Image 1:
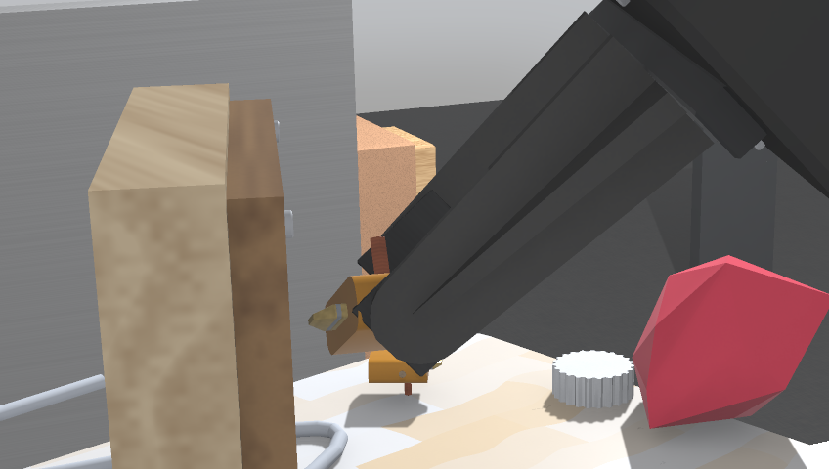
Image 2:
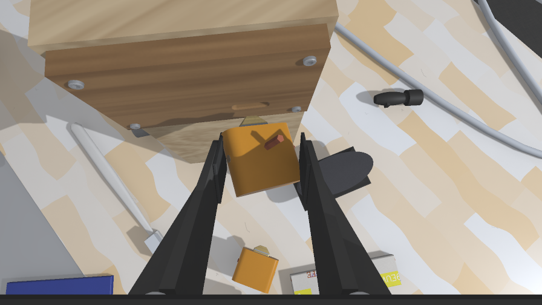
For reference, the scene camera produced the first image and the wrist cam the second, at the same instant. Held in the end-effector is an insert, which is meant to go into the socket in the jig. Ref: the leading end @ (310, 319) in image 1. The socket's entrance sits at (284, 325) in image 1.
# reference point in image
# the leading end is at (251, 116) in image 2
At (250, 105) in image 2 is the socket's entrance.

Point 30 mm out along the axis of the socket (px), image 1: (444, 315)
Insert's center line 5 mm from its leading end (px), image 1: (337, 317)
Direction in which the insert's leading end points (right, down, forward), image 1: [-0.96, 0.07, -0.27]
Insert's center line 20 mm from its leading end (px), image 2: (264, 163)
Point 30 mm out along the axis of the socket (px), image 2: (258, 177)
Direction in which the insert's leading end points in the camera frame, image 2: [-0.27, -0.94, 0.18]
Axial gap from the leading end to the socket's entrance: 4.9 mm
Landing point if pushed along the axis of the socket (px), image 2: (250, 105)
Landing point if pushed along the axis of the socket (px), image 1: (284, 321)
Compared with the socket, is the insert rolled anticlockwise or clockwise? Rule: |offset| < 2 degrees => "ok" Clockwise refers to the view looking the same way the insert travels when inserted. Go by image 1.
Clockwise
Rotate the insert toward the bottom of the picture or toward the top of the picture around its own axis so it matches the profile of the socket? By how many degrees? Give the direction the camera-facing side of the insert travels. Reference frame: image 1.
30 degrees down
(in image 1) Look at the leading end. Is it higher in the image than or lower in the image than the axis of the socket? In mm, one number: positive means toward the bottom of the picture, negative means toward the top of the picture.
-0.8
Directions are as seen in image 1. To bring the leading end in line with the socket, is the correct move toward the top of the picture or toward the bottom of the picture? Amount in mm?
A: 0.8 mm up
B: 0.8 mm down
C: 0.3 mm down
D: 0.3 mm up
B
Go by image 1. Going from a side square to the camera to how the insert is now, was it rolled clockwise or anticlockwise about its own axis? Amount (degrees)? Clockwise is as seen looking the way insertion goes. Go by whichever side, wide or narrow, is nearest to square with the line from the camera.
12 degrees clockwise
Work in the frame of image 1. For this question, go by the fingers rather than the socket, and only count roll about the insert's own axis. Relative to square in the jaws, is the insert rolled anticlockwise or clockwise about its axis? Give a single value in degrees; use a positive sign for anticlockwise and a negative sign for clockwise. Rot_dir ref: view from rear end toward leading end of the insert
-31
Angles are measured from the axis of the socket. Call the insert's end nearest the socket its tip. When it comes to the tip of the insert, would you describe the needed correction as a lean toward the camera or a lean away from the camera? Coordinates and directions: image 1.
Away
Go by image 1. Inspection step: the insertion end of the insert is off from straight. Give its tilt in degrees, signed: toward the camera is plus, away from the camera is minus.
10°
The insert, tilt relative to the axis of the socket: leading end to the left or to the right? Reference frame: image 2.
Left
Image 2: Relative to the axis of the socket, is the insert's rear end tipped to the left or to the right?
Right
